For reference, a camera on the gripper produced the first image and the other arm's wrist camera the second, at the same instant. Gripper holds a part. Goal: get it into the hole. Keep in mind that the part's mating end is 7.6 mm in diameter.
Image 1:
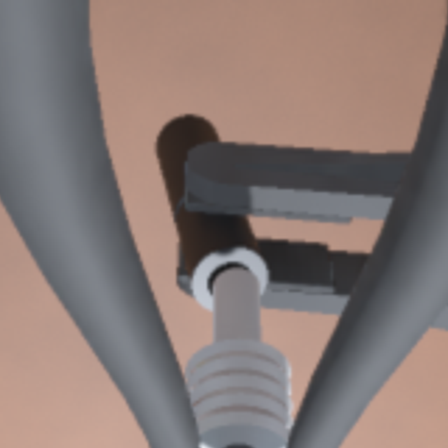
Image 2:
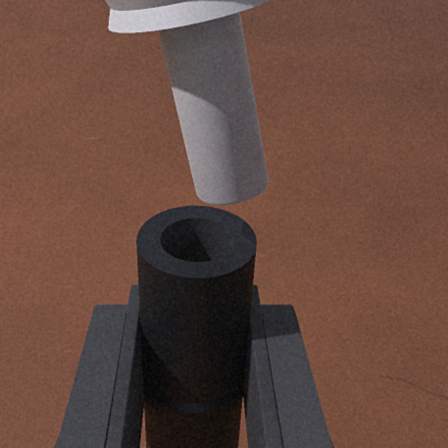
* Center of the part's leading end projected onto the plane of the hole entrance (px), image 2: (230, 237)
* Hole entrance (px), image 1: (229, 281)
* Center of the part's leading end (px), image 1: (236, 284)
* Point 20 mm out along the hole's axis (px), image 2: (200, 61)
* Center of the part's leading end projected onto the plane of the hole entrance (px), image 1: (229, 263)
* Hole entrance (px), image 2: (196, 239)
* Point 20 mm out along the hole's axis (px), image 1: (252, 355)
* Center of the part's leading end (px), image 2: (232, 188)
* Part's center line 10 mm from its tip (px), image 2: (214, 95)
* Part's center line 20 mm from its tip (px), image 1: (237, 382)

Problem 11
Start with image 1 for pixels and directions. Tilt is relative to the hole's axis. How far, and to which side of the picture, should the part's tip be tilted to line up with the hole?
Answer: 13° to the left

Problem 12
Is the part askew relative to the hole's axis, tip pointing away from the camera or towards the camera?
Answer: Towards

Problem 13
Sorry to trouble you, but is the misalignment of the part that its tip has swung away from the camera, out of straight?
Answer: No

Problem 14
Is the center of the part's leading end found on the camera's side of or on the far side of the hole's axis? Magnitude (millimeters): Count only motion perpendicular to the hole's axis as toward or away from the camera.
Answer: 3.5 mm to the camera's side
